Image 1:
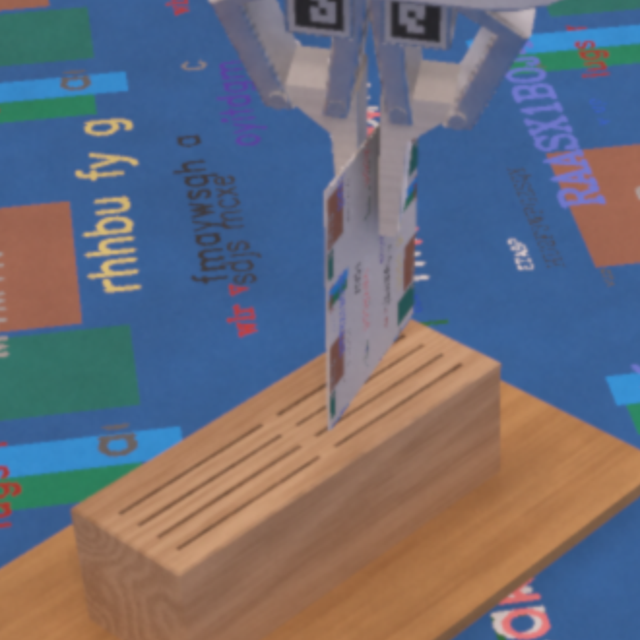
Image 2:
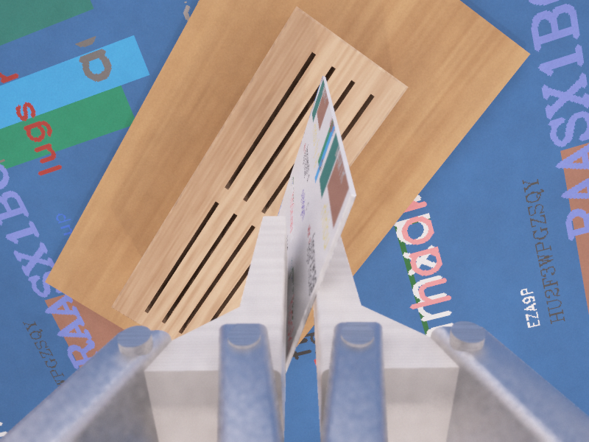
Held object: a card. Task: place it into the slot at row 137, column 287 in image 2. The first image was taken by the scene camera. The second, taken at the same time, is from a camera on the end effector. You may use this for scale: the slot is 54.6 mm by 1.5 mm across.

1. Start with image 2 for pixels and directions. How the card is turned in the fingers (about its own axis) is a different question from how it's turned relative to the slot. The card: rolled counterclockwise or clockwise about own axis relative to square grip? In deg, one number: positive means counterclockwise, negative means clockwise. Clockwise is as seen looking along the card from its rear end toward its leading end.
-18
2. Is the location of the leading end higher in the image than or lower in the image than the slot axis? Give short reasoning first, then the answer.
Leading end at [297, 157], slot at [287, 137]
Gap along the axis ≈ 8.3 mm
Pushed straight in, it lands at [299, 152]
Its miss has a component of 14.9 px down in the image
Scale that way ≈ 2.93 px/mm
Offset = 14.9 / 2.93 = 5.1 mm
Answer: Lower
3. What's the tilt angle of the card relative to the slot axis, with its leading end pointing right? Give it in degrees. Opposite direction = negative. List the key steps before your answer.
Leading end at [297, 157]
50 mm back along its center line: [298, 231]
If it were straight, that would be at [283, 199]
The difference has a component of 15.1 px right
At about 4.26 px/mm, that's 15.1 / 4.26 = 3.5 mm
Its rear end leans asin(3.5 / 50) = 4° that way, so its leading end points left
Answer: -4
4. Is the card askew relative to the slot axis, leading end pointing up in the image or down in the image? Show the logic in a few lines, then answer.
Leading end at [297, 157]
50 mm back along its center line: [298, 231]
If it were straight, that would be at [283, 199]
The difference has a component of 31.9 px down in the image
At about 4.07 px/mm, that's 31.9 / 4.07 = 7.8 mm
Its rear end leans asin(7.8 / 50) = 9° that way, so its leading end points up in the image
Answer: Up
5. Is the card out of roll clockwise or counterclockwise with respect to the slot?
Counterclockwise
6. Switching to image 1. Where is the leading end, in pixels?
[371, 371]
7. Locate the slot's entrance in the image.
[361, 384]
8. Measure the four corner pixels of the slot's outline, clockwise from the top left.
[296, 423], [420, 344], [423, 346], [300, 425]
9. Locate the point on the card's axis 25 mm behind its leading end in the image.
[372, 307]
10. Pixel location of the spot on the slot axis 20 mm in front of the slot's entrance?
[358, 327]
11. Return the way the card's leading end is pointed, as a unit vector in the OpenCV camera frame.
[-0.05, 0.62, 0.79]
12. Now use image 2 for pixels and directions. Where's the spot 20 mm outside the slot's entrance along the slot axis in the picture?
[281, 147]
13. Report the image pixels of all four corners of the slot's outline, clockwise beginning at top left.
[330, 68], [334, 70], [247, 200], [244, 197]
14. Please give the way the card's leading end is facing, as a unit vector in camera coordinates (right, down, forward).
[0.00, -0.46, 0.89]
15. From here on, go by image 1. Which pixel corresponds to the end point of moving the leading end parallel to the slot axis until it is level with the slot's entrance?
[372, 395]
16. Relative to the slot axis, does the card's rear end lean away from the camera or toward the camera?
Toward
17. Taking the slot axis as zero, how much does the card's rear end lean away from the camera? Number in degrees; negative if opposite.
-10
